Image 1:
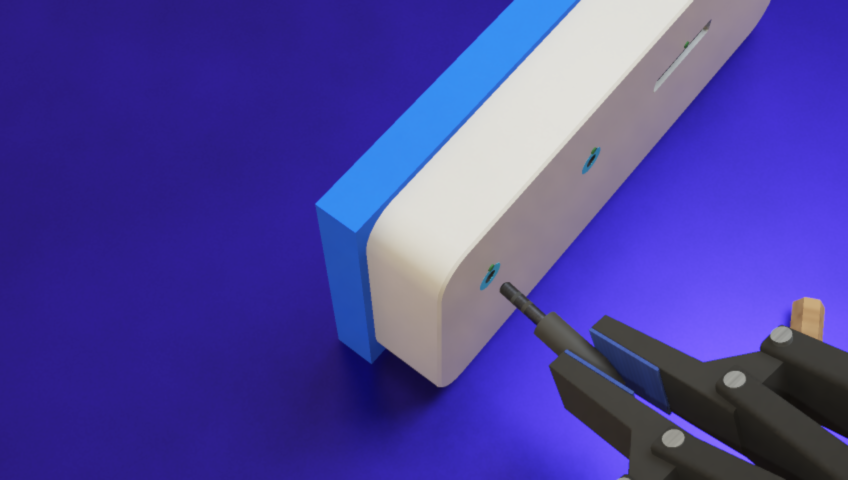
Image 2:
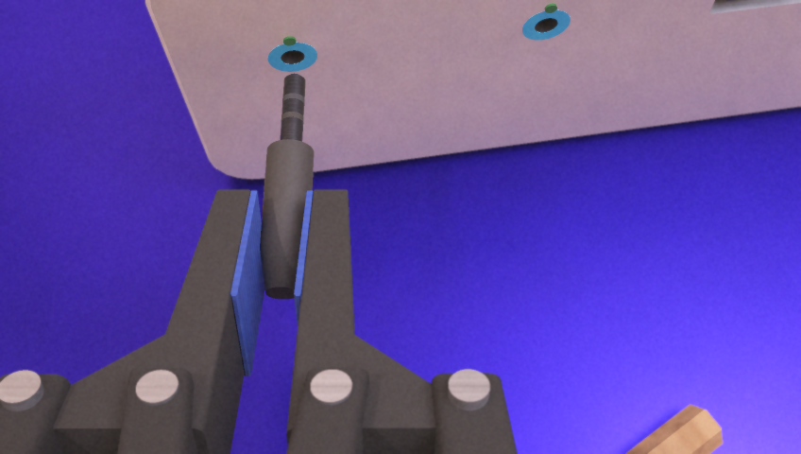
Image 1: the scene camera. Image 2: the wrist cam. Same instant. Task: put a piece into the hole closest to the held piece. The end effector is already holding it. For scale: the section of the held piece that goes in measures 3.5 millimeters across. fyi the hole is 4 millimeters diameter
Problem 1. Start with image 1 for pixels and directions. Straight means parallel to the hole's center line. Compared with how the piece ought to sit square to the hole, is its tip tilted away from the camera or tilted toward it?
Away from the camera
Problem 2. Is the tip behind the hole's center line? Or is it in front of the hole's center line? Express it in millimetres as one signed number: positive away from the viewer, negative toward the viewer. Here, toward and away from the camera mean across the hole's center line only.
0.0
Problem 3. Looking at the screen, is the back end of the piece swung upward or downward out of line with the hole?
downward
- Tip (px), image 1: (503, 286)
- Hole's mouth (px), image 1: (490, 276)
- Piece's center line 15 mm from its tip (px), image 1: (547, 325)
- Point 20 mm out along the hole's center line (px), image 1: (556, 323)
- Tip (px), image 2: (295, 78)
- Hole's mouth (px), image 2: (292, 57)
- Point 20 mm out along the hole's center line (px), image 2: (306, 164)
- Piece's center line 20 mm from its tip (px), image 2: (288, 185)
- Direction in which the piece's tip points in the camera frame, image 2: [0.00, -0.89, 0.45]
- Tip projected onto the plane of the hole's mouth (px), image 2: (292, 57)
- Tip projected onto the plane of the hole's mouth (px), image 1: (489, 276)
